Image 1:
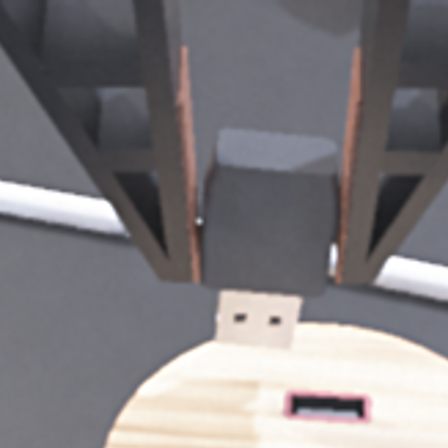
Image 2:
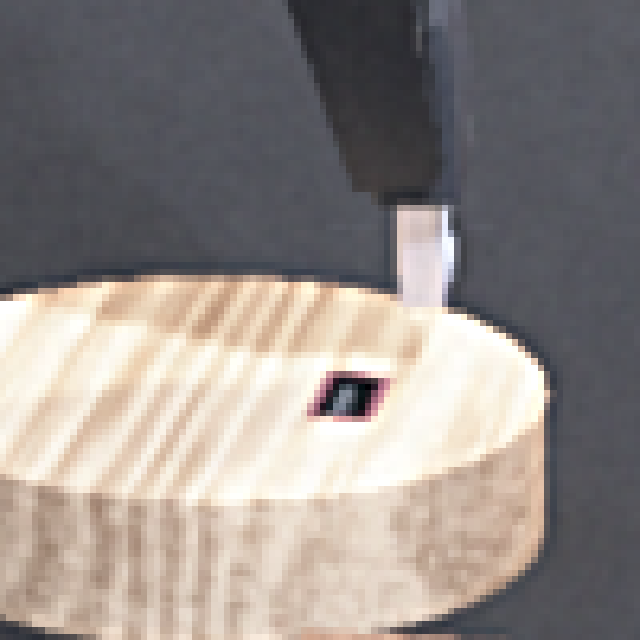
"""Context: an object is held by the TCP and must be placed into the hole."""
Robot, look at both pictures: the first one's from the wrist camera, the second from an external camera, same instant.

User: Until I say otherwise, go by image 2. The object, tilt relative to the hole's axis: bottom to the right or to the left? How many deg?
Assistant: Right, 3.0°
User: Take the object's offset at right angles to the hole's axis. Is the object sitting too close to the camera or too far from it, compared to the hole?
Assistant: Too far
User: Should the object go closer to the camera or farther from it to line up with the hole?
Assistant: Closer
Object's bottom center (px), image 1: [254, 338]
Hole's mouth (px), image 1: [327, 406]
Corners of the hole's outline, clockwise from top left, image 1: [290, 393], [366, 398], [365, 419], [289, 414]
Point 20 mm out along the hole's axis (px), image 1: [339, 301]
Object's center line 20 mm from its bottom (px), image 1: [268, 225]
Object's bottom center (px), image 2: [427, 286]
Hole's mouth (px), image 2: [349, 396]
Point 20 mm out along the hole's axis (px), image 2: [350, 203]
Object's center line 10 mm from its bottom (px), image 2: [423, 193]
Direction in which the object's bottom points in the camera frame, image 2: [0.02, 0.83, 0.55]
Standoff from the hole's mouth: 7.7 mm
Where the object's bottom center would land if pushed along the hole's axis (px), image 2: [426, 359]
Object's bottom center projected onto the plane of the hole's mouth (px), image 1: [253, 376]
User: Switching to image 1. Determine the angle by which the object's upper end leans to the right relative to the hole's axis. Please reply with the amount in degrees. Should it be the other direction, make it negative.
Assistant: 5.0
